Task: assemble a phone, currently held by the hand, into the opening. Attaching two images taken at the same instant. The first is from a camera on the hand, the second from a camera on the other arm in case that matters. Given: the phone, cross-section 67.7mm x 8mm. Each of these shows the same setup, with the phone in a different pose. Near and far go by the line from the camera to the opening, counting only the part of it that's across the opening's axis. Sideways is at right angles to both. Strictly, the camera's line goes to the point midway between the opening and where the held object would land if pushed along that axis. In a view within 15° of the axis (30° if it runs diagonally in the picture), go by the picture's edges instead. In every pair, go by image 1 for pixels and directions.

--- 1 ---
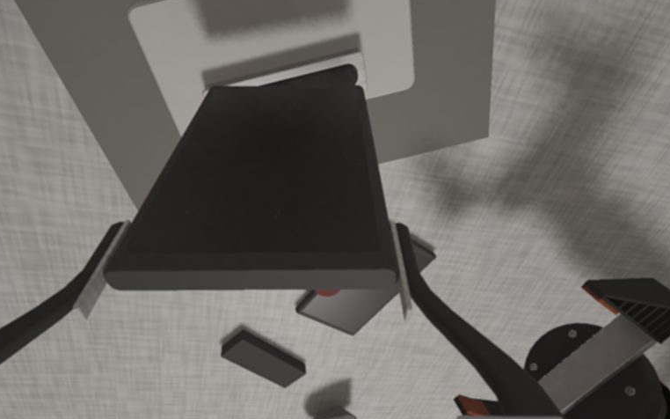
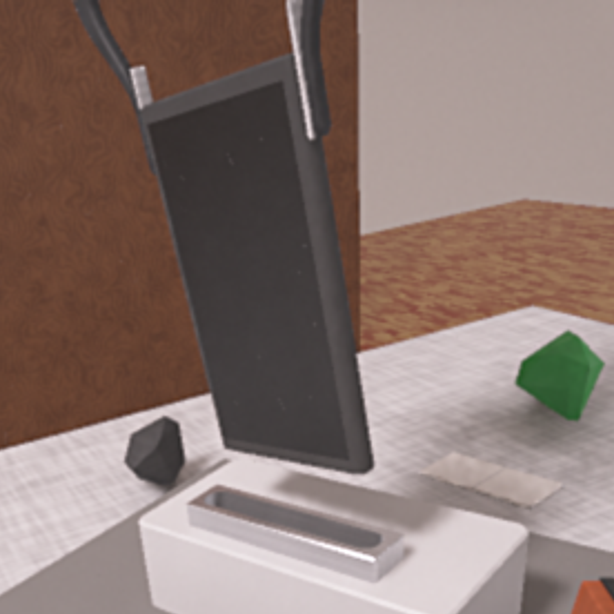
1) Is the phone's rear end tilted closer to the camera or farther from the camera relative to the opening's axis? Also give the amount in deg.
Farther, 3 deg

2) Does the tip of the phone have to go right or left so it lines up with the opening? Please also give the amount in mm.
0 mm

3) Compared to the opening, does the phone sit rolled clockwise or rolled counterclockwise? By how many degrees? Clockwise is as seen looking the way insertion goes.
Clockwise, 11 deg

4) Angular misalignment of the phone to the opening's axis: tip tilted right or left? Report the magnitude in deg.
Right, 8 deg
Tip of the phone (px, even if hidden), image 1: [286, 94]
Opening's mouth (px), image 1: [286, 91]
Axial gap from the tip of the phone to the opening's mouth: 20 mm

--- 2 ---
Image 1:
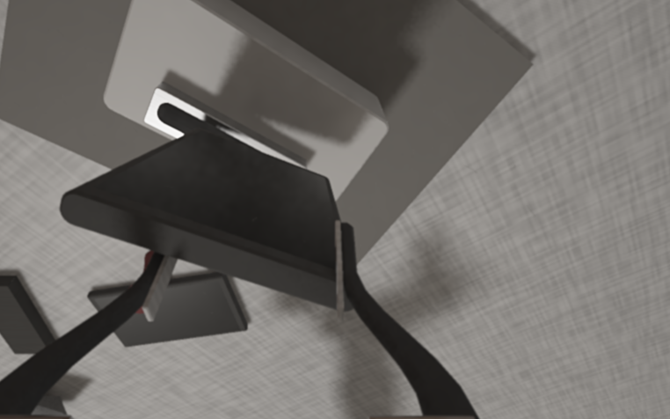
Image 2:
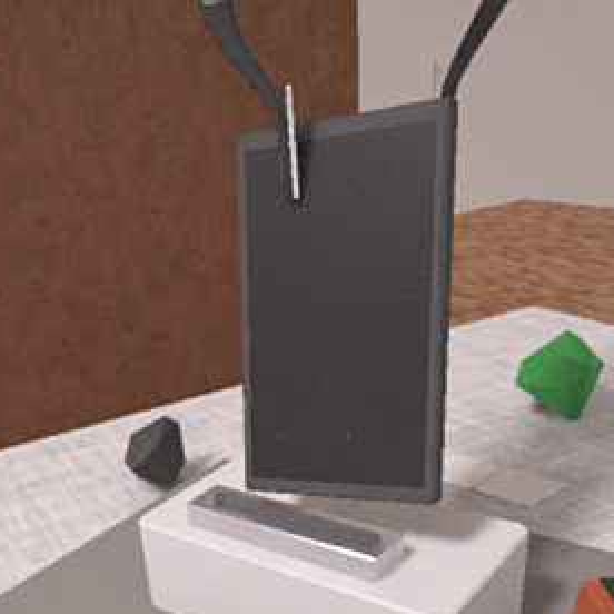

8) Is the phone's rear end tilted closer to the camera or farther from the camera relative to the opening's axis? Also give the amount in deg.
Closer, 16 deg

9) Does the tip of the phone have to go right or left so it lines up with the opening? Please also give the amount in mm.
Left, 17 mm

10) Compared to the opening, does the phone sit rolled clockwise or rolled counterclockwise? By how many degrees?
Counterclockwise, 9 deg

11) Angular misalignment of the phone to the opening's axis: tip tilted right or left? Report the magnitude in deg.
Right, 4 deg
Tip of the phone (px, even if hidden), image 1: [263, 160]
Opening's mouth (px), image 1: [229, 146]
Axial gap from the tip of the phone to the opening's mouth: 9 mm

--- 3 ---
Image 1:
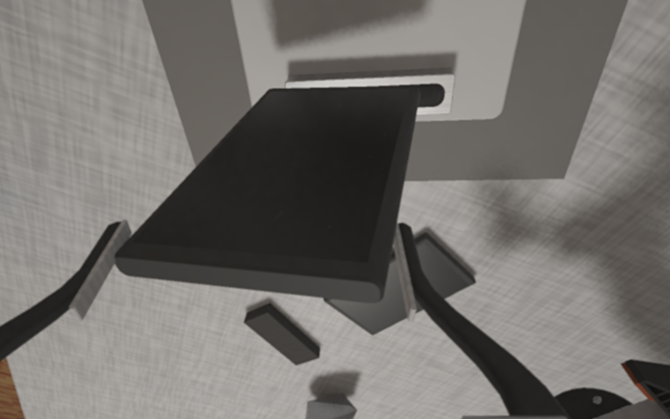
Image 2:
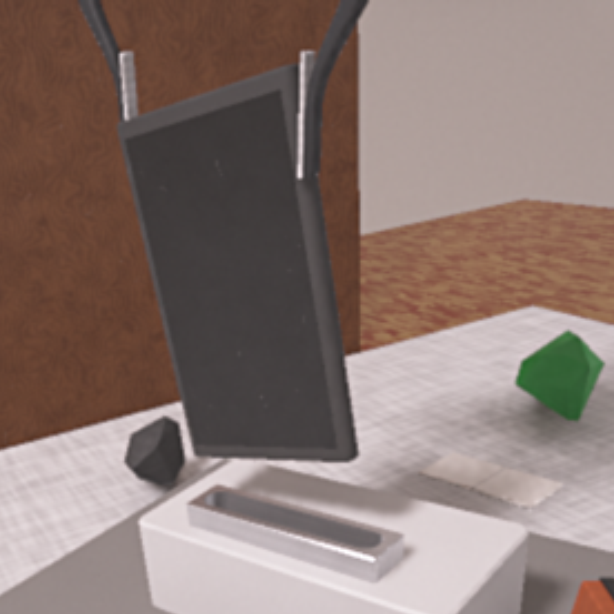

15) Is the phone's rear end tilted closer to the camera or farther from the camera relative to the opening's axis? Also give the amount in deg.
Farther, 1 deg

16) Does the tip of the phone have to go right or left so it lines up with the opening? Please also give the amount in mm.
Right, 13 mm

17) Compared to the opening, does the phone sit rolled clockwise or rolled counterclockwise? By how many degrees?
Counterclockwise, 2 deg

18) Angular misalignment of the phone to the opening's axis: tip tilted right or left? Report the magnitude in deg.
Right, 9 deg
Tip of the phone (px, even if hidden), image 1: [340, 95]
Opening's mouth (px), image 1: [368, 98]
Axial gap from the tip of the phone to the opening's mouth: 17 mm

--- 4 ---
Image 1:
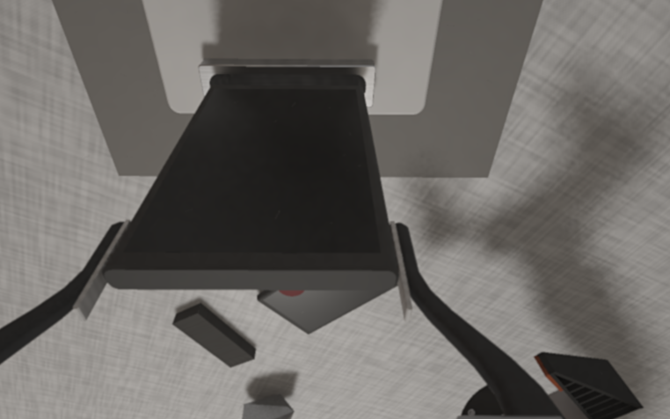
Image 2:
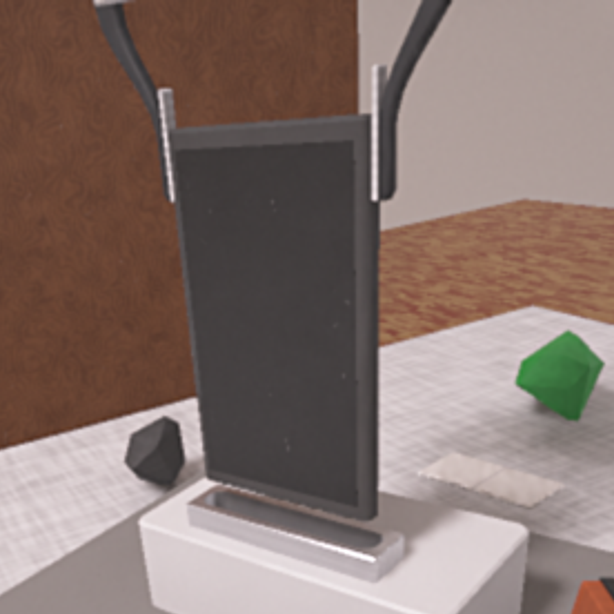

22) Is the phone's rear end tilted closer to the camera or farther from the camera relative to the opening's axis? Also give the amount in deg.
0 deg

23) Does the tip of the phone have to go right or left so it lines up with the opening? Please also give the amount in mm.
0 mm

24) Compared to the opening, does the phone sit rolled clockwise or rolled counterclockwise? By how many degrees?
0 deg

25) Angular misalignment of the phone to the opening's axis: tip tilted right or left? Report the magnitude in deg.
0 deg
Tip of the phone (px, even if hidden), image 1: [286, 94]
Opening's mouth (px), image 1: [288, 87]
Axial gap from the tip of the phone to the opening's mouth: 8 mm

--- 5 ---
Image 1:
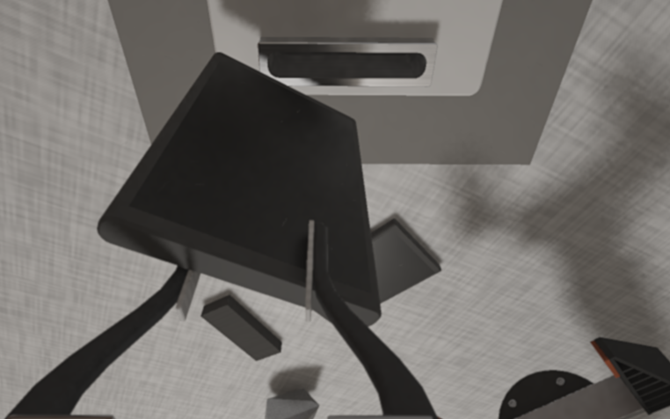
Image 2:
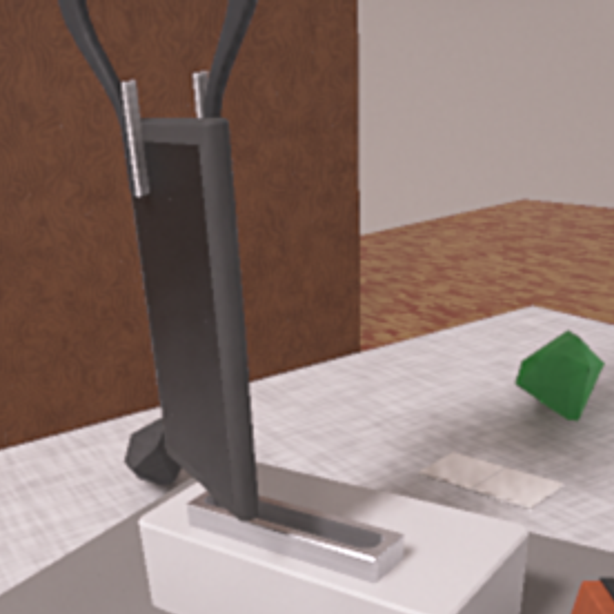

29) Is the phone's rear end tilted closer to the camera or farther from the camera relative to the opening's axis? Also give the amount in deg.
0 deg

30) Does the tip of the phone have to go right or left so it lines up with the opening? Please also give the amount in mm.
Right, 26 mm

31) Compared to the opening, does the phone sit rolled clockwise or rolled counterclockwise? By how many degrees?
Clockwise, 27 deg

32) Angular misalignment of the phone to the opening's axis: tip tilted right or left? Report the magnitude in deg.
0 deg
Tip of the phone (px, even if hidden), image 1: [287, 94]
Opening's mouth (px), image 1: [346, 65]
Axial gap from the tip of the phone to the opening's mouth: 11 mm
